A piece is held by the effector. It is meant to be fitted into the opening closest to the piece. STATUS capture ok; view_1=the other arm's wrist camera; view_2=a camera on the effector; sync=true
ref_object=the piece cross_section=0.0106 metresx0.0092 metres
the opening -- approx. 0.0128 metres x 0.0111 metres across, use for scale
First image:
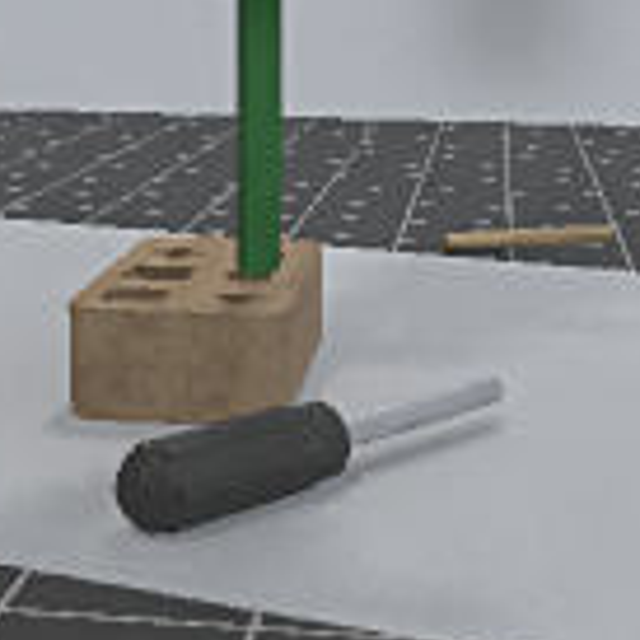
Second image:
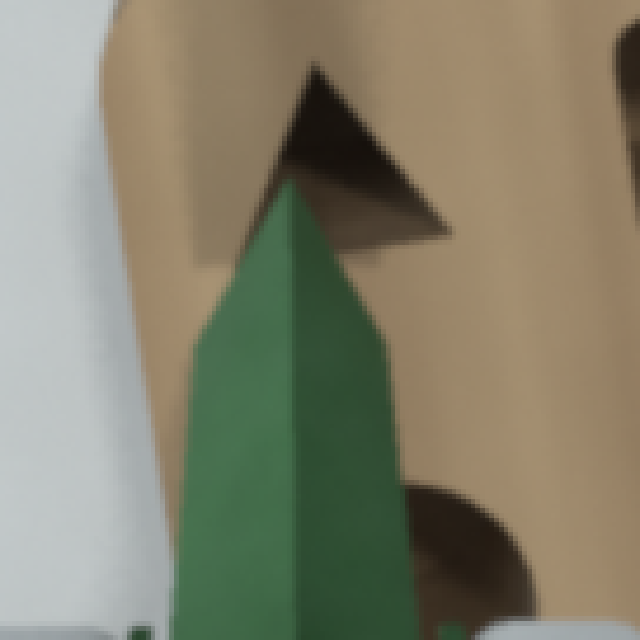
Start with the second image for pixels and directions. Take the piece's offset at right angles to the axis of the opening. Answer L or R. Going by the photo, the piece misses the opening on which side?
L

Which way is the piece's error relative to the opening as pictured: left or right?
Left

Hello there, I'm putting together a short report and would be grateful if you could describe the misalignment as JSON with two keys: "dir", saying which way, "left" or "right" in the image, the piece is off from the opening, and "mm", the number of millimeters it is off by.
{"dir": "left", "mm": 3}

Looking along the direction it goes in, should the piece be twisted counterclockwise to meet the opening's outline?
Yes.

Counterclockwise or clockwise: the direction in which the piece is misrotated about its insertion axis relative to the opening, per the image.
clockwise

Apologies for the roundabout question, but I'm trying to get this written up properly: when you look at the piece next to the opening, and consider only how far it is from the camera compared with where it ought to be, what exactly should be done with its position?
Move it closer to the camera
